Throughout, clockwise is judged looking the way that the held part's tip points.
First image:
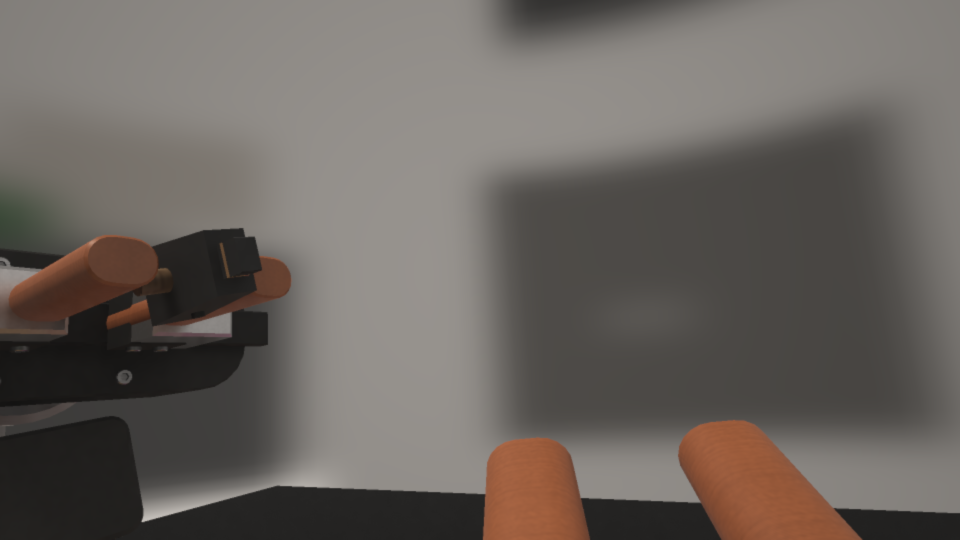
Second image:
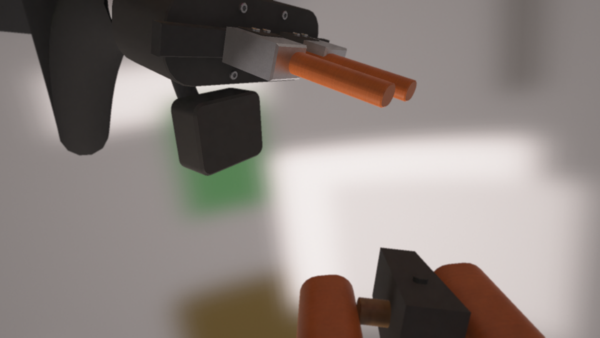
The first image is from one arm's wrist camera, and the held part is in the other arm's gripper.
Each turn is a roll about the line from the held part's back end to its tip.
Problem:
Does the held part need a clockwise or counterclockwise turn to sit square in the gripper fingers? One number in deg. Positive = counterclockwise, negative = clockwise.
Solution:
13
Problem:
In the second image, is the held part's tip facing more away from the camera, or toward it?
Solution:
away
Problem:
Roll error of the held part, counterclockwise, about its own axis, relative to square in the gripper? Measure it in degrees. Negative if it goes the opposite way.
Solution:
-13
